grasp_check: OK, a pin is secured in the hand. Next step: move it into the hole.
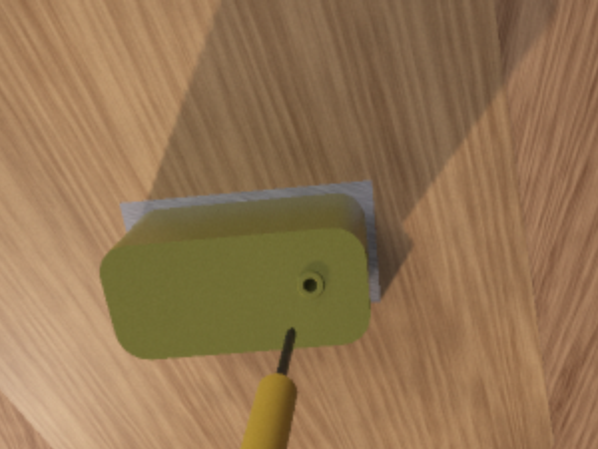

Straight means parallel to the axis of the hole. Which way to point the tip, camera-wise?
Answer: Away from the camera.

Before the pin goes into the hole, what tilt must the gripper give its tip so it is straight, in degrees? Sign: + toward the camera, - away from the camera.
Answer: -2°

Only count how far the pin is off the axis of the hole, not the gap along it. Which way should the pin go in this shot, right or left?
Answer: It should go right.

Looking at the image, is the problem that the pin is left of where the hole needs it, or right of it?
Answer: It's left of it.

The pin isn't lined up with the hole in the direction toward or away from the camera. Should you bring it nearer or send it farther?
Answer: Farther
